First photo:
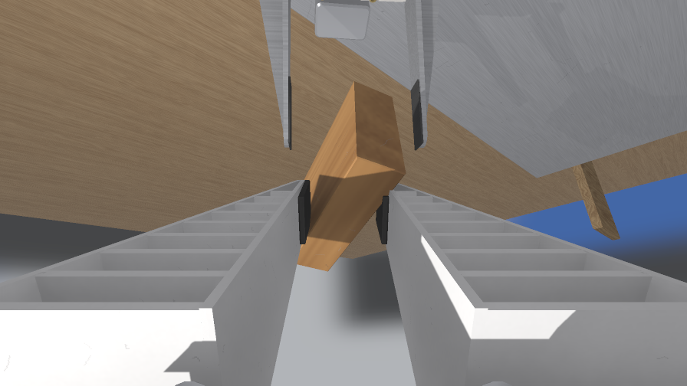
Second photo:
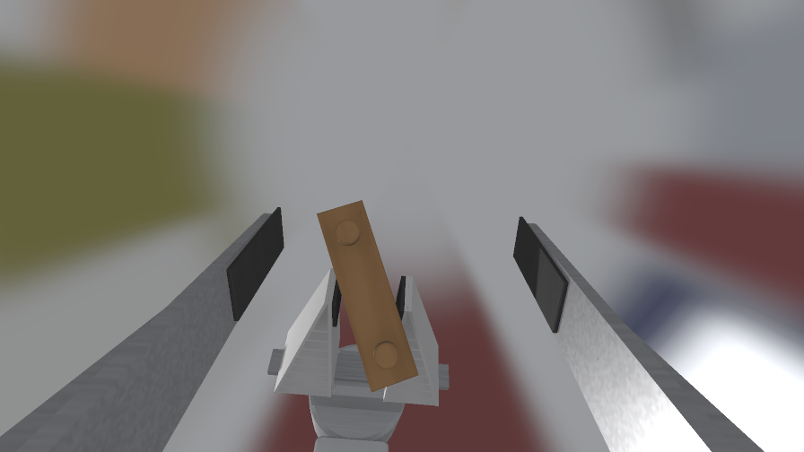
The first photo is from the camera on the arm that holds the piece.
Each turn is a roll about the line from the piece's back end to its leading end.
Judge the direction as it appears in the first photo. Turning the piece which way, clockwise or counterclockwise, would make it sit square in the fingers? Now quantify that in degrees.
Counterclockwise, 24 degrees
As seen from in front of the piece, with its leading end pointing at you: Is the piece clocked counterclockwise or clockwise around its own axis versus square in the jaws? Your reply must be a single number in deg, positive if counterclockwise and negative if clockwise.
24
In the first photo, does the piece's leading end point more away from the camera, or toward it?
Away
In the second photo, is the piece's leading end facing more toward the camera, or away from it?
Toward
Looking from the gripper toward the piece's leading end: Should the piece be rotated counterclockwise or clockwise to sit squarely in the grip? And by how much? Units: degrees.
Counterclockwise, 24 degrees
